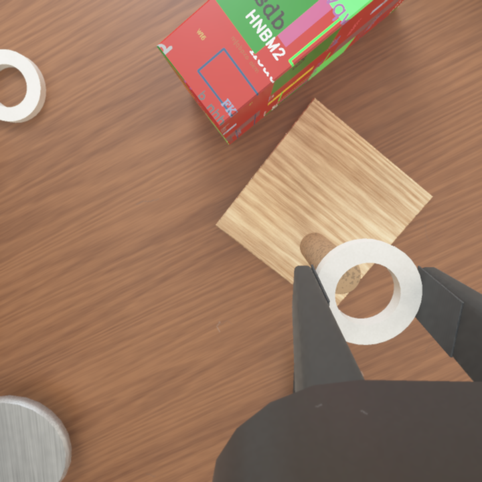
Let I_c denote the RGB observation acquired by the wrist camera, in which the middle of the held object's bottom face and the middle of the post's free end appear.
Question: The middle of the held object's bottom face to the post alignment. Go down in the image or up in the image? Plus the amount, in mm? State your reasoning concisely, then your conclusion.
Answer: Leading end at (362, 289), post at (340, 275)
Gap along the axis ≈ 20.8 mm
Pushed straight on, it lands at (347, 274)
Its miss has a component of 1.2 px up in the image
Scale that way ≈ 2.34 px/mm
Offset = 1.2 / 2.34 = 0.5 mm
Final answer: 0.5 mm down
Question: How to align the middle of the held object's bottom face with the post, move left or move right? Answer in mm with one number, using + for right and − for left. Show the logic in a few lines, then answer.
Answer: Leading end at (362, 289), post at (340, 275)
Gap along the axis ≈ 20.8 mm
Pushed straight on, it lands at (347, 274)
Its miss has a component of 6.1 px right
Scale that way ≈ 2.43 px/mm
Offset = 6.1 / 2.43 = 2.5 mm
Final answer: -2.5
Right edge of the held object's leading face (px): (414, 289)
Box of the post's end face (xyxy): [321, 255, 360, 294]
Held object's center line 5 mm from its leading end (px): (366, 293)
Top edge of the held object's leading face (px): (365, 238)
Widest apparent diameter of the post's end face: 40 px
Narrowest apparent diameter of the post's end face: 38 px
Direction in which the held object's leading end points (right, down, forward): [0.02, -0.17, 0.98]
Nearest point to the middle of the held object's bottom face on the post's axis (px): (355, 290)
